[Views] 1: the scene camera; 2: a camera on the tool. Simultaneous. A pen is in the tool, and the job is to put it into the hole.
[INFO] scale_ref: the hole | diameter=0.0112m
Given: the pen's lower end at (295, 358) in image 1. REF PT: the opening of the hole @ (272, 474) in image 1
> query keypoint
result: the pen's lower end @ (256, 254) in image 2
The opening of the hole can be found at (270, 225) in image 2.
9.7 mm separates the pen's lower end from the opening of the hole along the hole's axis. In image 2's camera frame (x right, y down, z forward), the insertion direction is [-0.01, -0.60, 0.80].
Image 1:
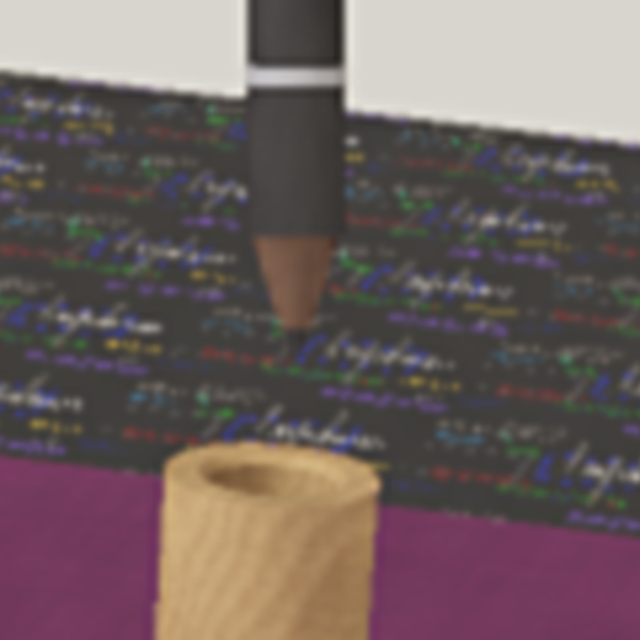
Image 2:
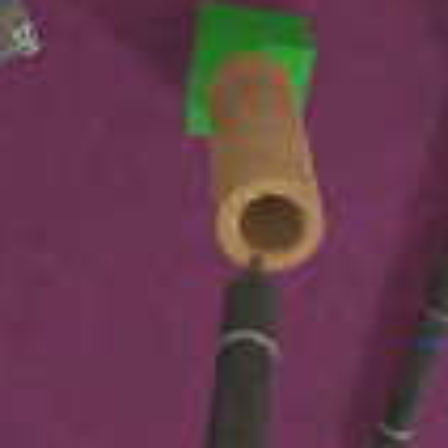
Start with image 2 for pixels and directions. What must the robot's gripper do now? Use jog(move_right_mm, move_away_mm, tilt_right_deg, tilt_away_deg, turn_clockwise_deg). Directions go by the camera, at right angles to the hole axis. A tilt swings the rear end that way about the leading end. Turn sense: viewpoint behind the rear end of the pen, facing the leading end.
jog(2.9, 0.8, 8, -6, 0)
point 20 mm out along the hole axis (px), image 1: (285, 247)
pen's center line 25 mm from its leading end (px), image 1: (295, 63)
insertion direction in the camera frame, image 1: [-0.07, 0.95, 0.31]
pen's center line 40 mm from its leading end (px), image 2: (237, 435)
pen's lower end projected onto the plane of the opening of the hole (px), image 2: (252, 224)
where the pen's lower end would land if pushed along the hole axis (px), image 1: (289, 466)
